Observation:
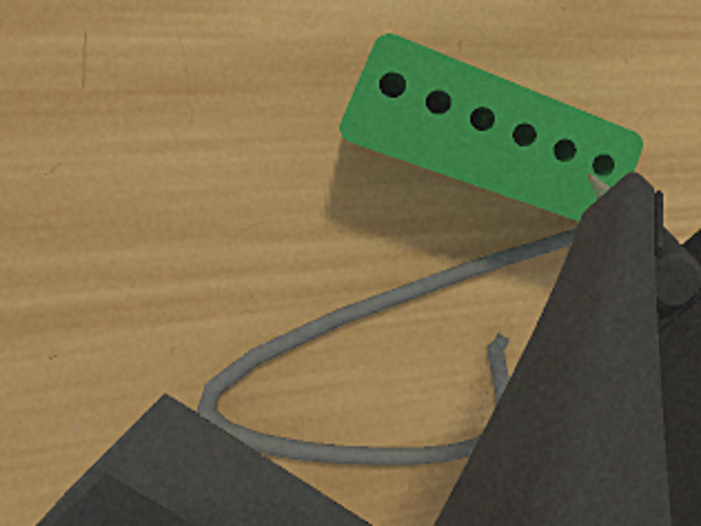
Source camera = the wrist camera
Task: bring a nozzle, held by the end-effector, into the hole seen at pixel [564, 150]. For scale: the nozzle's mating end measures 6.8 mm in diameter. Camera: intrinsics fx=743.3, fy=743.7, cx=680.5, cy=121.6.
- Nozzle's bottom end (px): (589, 175)
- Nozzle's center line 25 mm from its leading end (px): (610, 201)
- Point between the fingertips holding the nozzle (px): (654, 234)
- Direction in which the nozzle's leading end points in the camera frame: [-0.30, -0.17, 0.94]
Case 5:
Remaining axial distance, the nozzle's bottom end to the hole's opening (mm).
Can't tell exactly from nearly end-on: roughly 39 to 63 mm. A look from the side would settle it.
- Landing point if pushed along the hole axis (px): (551, 167)
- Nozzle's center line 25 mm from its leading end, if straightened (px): (619, 182)
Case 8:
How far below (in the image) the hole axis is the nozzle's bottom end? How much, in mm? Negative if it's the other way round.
+5.3
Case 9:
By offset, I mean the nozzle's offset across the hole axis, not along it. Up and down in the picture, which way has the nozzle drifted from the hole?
Down
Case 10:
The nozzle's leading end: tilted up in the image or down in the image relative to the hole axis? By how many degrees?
10° up
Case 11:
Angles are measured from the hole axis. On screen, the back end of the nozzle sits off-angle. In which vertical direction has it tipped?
Down
